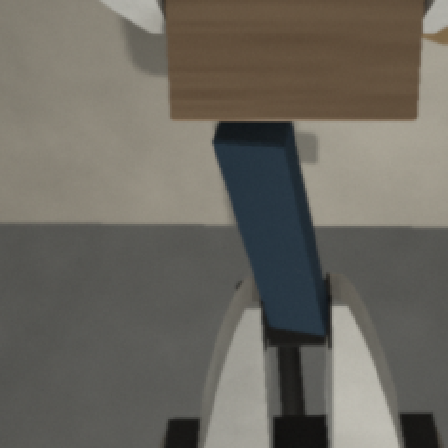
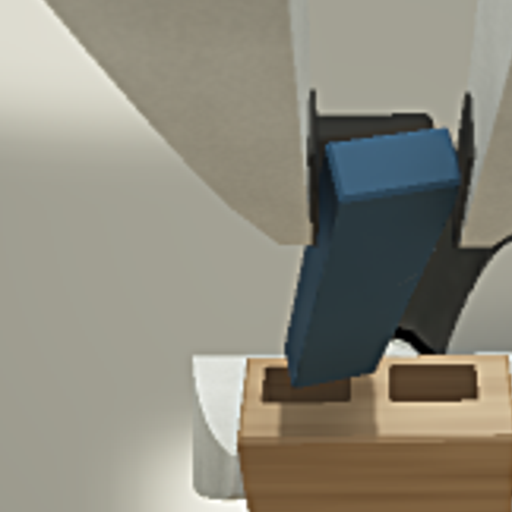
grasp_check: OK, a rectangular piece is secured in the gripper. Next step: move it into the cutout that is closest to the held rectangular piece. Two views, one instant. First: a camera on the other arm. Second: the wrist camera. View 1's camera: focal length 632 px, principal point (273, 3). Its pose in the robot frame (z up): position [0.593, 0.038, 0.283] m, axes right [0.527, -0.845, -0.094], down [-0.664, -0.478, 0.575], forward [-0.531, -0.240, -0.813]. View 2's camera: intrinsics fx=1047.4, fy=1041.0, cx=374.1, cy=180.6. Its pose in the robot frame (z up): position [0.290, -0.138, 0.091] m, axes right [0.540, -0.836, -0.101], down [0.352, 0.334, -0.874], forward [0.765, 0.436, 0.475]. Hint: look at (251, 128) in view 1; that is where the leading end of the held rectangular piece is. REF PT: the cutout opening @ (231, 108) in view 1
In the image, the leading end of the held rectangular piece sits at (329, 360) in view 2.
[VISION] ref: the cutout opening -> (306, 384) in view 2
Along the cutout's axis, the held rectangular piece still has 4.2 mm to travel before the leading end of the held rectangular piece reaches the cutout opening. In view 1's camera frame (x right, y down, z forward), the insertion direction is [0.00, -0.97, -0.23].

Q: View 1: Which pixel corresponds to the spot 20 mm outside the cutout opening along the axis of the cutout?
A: (232, 177)

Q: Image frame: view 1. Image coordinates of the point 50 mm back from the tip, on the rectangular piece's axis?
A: (280, 242)

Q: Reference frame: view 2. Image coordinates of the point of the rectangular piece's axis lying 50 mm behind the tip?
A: (357, 276)

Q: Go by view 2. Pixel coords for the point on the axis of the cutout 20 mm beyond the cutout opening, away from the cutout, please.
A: (301, 324)

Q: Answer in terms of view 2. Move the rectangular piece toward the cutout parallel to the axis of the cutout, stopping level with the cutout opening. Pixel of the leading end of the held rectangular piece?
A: (330, 372)

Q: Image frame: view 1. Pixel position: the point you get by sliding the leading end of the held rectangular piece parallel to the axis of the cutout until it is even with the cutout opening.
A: (251, 113)

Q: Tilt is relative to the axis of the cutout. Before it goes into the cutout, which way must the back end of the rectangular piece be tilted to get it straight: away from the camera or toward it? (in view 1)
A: The back end must be tilted 21.6° toward the camera.

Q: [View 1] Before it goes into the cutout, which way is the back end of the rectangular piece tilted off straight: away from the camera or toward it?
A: The back end is tilted 21.6° away from the camera.

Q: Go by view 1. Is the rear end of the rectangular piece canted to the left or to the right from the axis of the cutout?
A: Right

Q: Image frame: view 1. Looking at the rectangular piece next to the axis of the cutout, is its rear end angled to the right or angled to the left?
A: Right

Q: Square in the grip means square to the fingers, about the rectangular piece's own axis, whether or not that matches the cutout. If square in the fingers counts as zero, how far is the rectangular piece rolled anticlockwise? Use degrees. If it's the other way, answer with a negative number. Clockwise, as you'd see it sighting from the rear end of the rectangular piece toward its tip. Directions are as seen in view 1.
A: 13.7

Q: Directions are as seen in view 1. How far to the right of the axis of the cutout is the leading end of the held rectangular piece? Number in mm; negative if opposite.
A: 5.2

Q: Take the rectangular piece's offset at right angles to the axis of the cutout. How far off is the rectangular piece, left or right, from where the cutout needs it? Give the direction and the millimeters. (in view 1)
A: 5.2 mm right

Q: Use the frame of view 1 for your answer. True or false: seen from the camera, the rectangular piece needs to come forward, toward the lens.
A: False

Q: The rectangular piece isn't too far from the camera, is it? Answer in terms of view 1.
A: No, it isn't.

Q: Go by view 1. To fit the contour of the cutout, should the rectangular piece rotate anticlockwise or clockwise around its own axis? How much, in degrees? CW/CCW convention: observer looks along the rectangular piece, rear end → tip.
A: Clockwise, 15.0°

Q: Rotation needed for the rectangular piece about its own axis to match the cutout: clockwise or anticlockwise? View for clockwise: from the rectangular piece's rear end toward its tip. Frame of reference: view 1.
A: Clockwise

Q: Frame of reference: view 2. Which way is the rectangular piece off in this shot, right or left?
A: It's off to the right.

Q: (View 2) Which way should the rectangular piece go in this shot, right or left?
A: It should go left.

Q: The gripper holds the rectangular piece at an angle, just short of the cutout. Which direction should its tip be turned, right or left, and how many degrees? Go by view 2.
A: Right, 6.8 degrees

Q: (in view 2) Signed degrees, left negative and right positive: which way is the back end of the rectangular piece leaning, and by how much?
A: +6.8°
